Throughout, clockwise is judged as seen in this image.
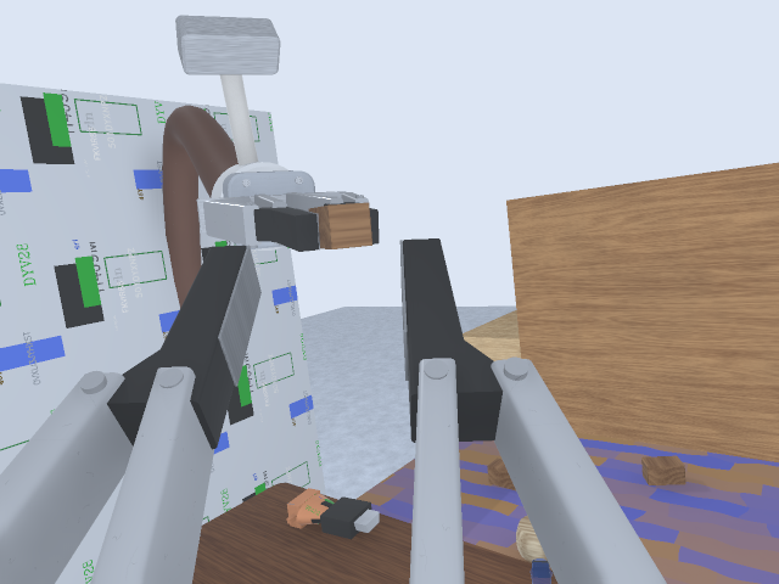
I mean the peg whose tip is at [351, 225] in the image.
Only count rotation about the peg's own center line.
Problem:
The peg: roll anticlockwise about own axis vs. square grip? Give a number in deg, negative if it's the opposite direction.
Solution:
0

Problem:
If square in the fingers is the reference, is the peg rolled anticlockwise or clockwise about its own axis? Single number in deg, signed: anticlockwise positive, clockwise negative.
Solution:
0
